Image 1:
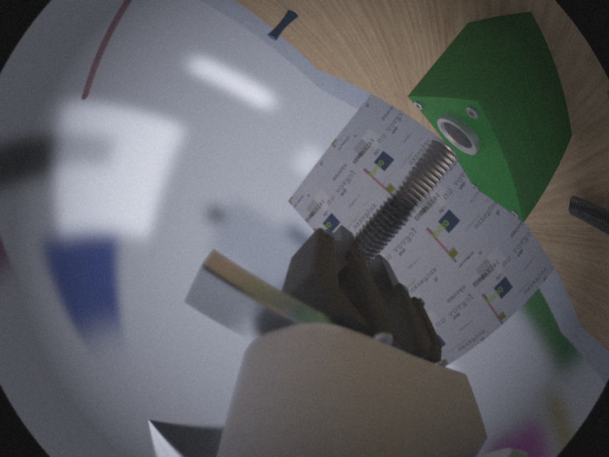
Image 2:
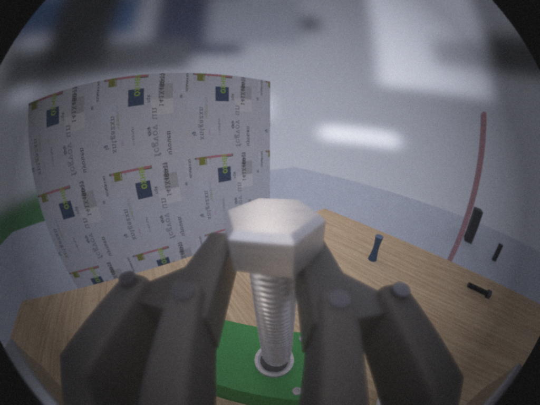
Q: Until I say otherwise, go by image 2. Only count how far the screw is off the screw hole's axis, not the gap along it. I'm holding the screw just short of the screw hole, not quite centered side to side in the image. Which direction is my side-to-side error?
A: Rightward.
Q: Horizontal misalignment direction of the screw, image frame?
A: right
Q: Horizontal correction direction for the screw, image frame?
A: left
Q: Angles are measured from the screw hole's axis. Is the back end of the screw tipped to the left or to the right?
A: left
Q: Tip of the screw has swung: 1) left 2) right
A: 2
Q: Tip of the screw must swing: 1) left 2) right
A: 1
